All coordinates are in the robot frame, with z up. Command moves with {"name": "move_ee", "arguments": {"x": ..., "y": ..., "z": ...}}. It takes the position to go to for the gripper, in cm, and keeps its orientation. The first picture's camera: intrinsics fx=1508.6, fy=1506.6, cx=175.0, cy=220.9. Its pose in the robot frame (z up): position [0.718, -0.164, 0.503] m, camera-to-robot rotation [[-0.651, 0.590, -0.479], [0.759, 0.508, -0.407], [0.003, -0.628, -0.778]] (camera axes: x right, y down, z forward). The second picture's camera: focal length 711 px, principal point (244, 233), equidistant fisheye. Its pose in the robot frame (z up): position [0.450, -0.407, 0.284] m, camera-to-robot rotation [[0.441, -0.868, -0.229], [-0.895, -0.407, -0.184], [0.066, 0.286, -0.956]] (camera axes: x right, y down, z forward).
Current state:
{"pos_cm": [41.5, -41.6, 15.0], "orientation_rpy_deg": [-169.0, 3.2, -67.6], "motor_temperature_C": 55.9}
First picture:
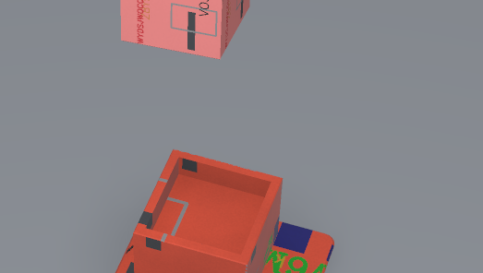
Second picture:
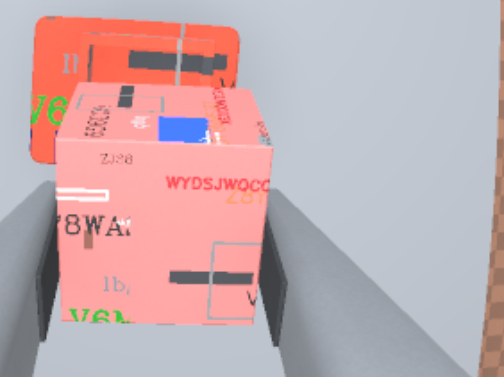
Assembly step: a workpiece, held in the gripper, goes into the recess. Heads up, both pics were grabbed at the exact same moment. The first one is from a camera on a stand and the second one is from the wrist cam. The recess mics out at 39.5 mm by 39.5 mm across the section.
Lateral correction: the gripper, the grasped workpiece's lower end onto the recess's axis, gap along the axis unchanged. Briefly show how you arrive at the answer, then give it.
Now at [41.5, -41.6, 15.0]
Move by [-0.2, 1.1, 0.0]
x: 41.5 - 0.2 = 41.3
y: -41.6 + 1.1 = -40.5
z: 15.0 + 0.0 = 15.0
So: {"name": "move_ee", "arguments": {"x": 41.3, "y": -40.5, "z": 15.0}}
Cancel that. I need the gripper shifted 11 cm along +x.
{"name": "move_ee", "arguments": {"x": 52.5, "y": -41.6, "z": 15.0}}
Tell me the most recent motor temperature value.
55.9 C
